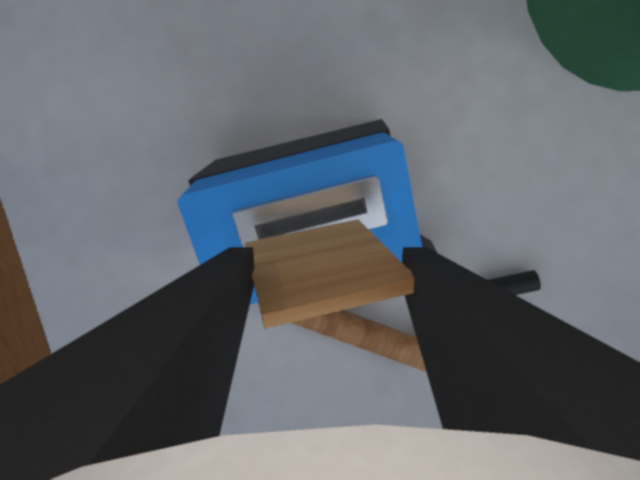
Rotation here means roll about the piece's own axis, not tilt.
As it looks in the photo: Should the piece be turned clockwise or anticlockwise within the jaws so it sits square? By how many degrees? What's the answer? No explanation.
clockwise, 8°
